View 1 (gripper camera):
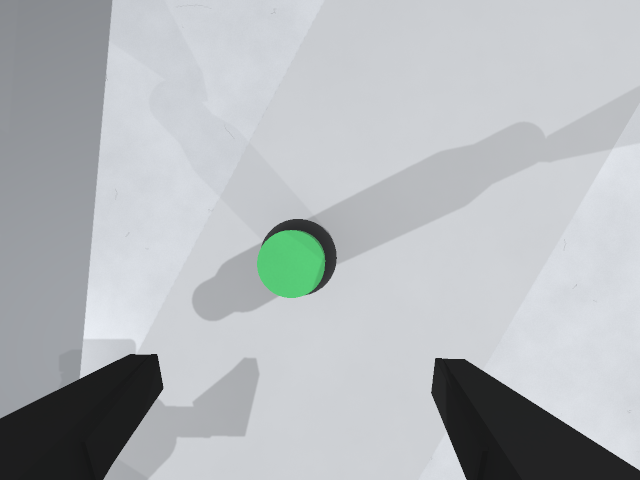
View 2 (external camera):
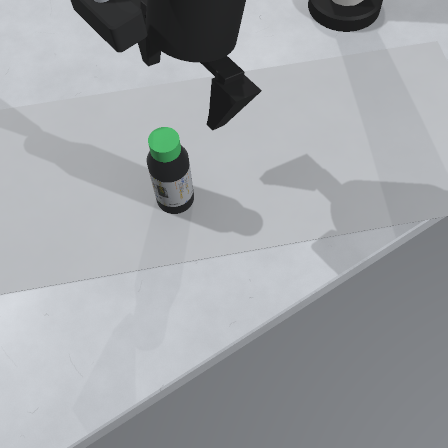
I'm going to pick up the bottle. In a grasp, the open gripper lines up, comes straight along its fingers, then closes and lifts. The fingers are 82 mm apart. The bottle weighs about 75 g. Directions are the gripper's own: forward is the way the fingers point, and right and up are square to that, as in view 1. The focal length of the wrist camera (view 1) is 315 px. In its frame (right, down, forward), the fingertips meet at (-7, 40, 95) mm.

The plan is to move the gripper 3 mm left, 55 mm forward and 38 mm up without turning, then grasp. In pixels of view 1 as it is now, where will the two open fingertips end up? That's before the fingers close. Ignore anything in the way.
(205, 211) and (393, 212)

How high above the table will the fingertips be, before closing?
93 mm

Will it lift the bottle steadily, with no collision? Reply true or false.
false
